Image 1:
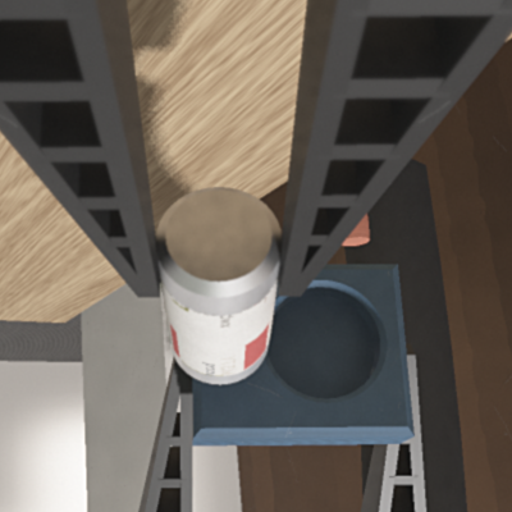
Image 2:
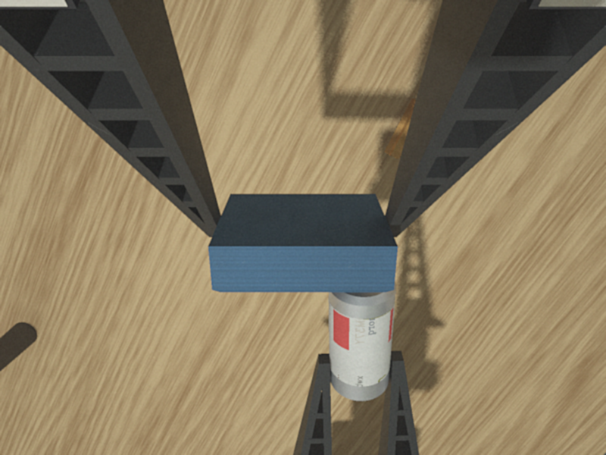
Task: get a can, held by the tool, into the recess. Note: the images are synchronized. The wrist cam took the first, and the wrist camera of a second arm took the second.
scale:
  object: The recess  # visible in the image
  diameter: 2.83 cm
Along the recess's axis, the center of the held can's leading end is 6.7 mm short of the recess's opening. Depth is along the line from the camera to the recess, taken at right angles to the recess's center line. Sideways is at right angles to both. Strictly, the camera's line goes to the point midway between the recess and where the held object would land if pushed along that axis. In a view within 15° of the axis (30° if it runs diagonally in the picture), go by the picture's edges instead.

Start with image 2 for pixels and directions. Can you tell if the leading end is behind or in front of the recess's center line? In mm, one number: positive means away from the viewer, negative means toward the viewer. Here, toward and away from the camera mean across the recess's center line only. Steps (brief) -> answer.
Image 2: leading end at (362, 279), recess at (285, 259)
Image 1: leading end at (219, 340), recess at (324, 339)
Let g be the gap along the axis, d the offset away from image 2's camera, and s the offset to the right in image 2
s ≈ 25.9 mm
In image 2 it looks 7.3 mm out along the axis: 0.89 g - 0.46 d + 0.04 s = 7.3
In image 1 it looks -13.3 mm out along the axis: 0.3 g + 0.76 d - 0.58 s = -13.3
Solving: g = 6.8 mm, d = -0.4 mm
Final answer: -0.4
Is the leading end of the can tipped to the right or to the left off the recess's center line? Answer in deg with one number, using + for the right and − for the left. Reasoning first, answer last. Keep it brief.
Leading end at (362, 279)
30 mm back along its center line: (360, 343)
If it were straight, that would be at (357, 351)
The difference has a component of 2.6 px to the right
At about 2.73 px/mm, that's 2.6 / 2.73 = 1.0 mm
Its tail end leans asin(1.0 / 30) = 2° that way, so its leading end points to the left
Final answer: -2
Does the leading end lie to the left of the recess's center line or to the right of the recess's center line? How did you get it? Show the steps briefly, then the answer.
Leading end at (362, 279), recess at (285, 259)
Gap along the axis ≈ 6.7 mm
Pushed straight in, it lands at (363, 261)
Its miss has a component of 77.4 px to the right
Scale that way ≈ 2.99 px/mm
Offset = 77.4 / 2.99 = 25.9 mm
Final answer: Right
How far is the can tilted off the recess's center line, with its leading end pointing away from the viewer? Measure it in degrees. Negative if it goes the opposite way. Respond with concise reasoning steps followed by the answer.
Leading end at (362, 279)
30 mm back along its center line: (360, 343)
If it were straight, that would be at (357, 351)
The difference has a component of 6.9 px away from the viewer
At about 1.74 px/mm, that's 6.9 / 1.74 = 4.0 mm
Its tail end leans asin(4.0 / 30) = 8° that way, so its leading end points toward the viewer
Final answer: -8
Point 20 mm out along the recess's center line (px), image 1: (339, 316)
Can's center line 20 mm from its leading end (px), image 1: (219, 304)
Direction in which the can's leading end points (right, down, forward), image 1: [0.01, 0.46, 0.89]
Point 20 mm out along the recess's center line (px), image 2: (286, 309)
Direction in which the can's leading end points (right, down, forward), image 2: [-0.04, -0.86, -0.52]
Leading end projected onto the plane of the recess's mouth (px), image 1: (218, 347)
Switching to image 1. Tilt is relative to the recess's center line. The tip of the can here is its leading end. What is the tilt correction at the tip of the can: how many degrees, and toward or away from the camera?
6° away from the camera
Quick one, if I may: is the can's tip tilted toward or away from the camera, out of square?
Toward
